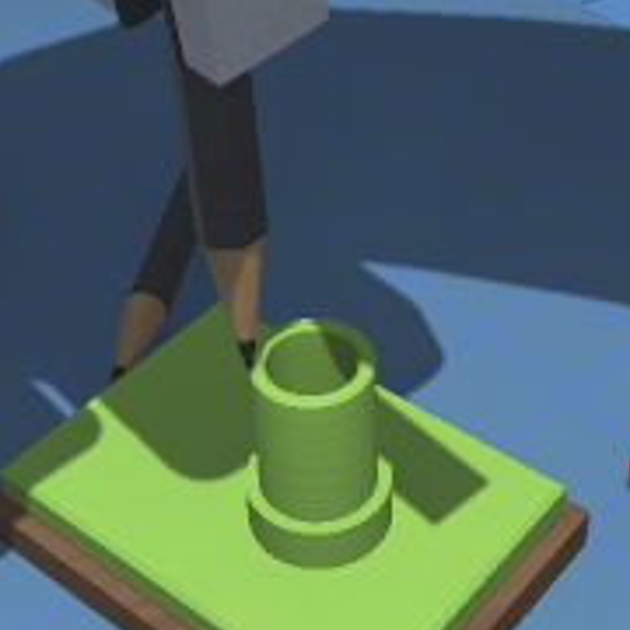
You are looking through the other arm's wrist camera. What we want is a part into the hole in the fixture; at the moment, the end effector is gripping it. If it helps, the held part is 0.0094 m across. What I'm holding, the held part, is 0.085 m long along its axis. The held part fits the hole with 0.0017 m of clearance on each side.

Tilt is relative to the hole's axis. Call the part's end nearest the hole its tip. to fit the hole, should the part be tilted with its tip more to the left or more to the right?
left

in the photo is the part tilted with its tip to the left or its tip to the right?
right

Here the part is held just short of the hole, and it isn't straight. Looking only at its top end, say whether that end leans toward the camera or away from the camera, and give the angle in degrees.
Away from the camera, 5°

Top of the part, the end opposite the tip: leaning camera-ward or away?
Away

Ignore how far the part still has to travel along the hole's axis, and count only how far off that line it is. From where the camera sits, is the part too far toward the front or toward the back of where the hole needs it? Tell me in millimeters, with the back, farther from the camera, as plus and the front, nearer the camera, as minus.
-2.0 mm

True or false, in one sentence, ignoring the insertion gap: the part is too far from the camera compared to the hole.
False, it is not too far from the camera.

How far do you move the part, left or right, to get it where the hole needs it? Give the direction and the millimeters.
8.4 mm right

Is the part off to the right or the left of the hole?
It's off to the left.

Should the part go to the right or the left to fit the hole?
It should go to the right.
